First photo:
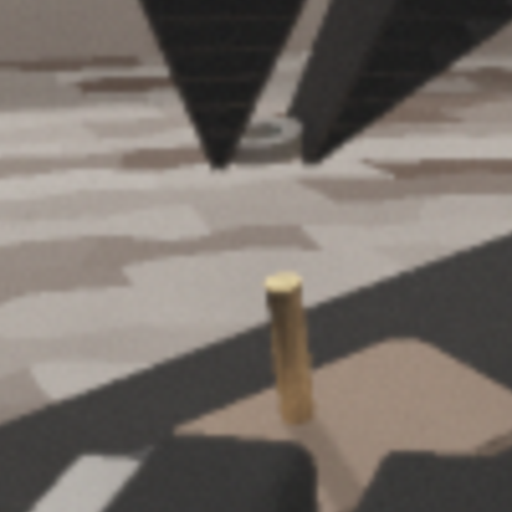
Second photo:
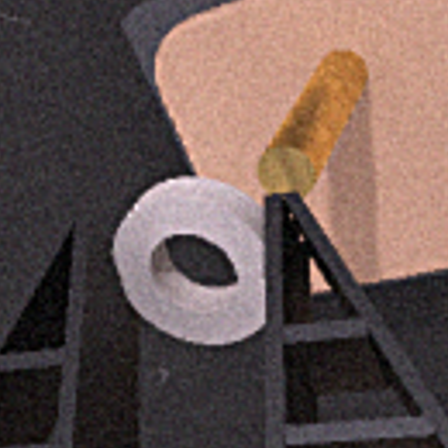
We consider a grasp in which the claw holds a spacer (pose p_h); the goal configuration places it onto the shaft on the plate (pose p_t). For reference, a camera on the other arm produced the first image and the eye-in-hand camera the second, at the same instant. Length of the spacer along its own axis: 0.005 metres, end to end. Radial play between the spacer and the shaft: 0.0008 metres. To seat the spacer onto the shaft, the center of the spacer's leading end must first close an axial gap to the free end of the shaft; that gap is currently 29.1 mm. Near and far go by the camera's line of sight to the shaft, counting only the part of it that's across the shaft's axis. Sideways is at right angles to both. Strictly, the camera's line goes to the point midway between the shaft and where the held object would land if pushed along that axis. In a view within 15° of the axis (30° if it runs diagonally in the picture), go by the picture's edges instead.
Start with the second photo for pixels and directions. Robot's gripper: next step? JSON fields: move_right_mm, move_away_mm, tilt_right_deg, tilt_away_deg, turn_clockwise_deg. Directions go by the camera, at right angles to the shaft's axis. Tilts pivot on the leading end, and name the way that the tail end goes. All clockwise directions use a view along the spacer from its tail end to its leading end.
{"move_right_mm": 3.4, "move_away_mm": 4.7, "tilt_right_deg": 0, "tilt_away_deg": 0, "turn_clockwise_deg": 0}
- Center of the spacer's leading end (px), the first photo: [261, 151]
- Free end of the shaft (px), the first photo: [282, 281]
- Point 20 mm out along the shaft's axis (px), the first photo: [274, 198]
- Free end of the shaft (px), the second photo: [286, 174]
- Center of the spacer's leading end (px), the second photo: [207, 250]
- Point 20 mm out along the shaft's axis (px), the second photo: [241, 252]
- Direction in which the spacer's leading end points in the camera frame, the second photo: [0.32, -0.54, 0.78]
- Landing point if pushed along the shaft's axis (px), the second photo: [279, 134]
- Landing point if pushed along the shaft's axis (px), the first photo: [274, 271]
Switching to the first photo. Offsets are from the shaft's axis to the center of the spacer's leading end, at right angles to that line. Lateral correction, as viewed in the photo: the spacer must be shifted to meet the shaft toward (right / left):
Right
